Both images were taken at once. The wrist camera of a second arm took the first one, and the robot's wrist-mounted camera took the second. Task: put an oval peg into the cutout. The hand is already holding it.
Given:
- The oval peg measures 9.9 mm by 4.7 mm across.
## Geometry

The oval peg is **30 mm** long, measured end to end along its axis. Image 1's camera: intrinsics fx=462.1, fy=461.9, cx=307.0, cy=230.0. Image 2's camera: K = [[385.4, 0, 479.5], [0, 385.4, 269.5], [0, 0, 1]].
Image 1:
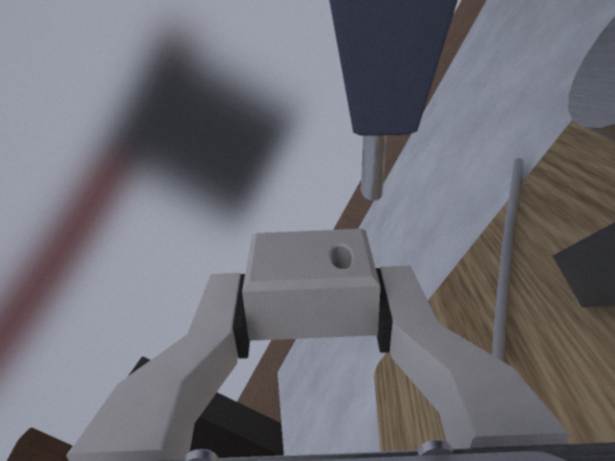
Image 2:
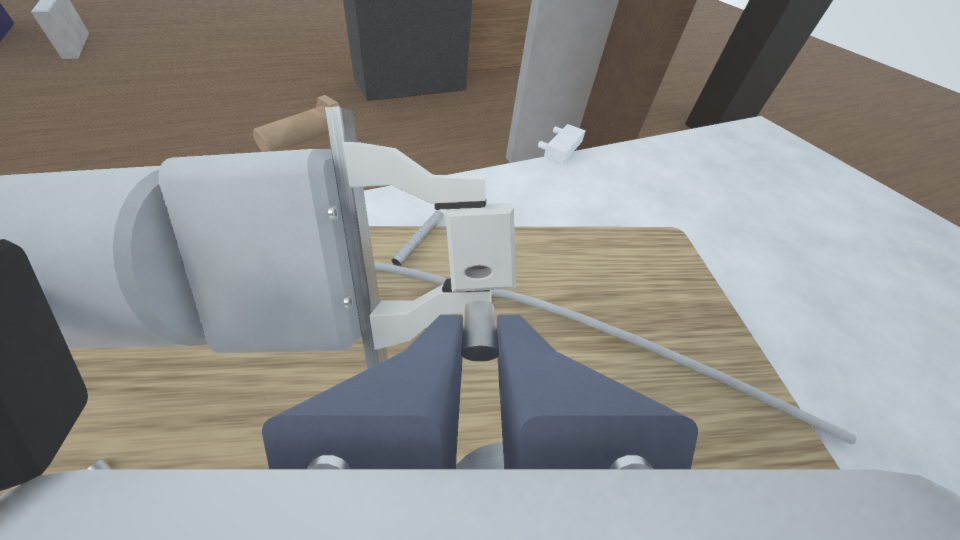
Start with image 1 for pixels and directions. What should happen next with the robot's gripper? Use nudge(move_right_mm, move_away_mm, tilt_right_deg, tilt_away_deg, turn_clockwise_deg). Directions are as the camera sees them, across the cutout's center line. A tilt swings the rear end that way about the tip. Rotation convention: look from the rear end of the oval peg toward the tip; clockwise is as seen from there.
nudge(-6.6, -0.8, -1, -1, -3)
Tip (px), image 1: [371, 190]
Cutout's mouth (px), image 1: [341, 255]
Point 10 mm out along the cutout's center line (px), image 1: [341, 218]
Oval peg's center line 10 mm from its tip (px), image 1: [374, 146]
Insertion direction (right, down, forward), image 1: [0.04, 0.86, 0.50]
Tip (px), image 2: [479, 306]
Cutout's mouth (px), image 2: [478, 272]
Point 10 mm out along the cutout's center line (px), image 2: [478, 281]
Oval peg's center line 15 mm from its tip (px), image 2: [479, 327]
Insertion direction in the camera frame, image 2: [0.00, -0.30, 0.95]
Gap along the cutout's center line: 17 mm
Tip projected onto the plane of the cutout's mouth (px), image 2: [479, 289]
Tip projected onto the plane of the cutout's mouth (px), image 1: [369, 254]
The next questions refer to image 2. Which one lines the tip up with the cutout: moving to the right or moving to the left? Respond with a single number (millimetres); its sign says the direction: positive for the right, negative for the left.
0
